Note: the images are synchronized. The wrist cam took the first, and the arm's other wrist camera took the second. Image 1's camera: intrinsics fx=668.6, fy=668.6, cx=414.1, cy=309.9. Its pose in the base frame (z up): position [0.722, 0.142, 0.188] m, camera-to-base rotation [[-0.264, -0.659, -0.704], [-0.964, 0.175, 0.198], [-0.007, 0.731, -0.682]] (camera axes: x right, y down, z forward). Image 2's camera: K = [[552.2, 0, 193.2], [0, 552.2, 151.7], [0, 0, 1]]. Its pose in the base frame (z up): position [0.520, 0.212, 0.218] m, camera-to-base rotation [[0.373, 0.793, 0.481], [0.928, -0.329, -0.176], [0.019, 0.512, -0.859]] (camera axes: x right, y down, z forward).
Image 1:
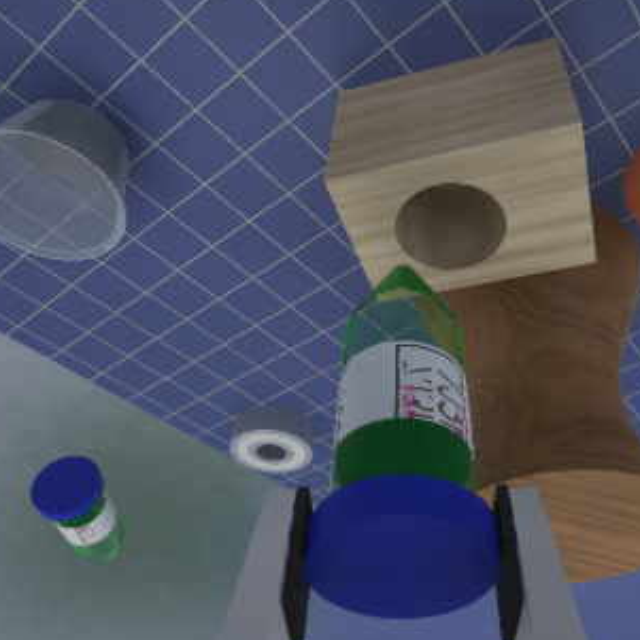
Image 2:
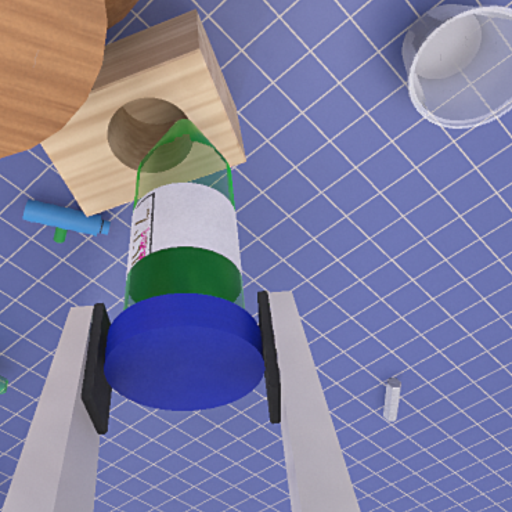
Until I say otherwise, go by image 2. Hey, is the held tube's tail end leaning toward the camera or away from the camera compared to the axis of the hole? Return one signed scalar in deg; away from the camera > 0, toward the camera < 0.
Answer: +8
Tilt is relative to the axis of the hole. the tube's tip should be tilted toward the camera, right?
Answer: no
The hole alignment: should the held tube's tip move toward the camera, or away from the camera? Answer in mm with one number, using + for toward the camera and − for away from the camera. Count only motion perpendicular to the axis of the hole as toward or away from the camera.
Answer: -9.9
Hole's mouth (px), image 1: [450, 229]
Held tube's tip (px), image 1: [402, 275]
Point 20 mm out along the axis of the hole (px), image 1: [452, 279]
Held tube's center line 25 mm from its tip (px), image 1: [402, 335]
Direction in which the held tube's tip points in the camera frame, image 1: [-0.01, -0.63, 0.78]
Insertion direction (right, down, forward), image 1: [0.01, -0.73, 0.68]
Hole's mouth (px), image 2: [150, 136]
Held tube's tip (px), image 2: [184, 127]
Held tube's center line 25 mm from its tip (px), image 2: [184, 177]
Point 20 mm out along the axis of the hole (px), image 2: [147, 166]
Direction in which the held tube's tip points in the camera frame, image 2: [-0.01, -0.63, 0.78]
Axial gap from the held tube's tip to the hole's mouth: 10.3 mm
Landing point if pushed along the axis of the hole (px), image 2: [184, 113]
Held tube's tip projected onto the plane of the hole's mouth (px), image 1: [403, 249]
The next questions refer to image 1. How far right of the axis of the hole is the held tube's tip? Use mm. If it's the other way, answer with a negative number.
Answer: -13.2
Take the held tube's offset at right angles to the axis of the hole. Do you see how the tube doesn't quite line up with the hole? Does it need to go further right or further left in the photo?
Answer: It needs to go further right.
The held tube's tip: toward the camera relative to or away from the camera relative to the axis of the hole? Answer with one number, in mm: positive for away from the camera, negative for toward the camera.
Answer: +7.5
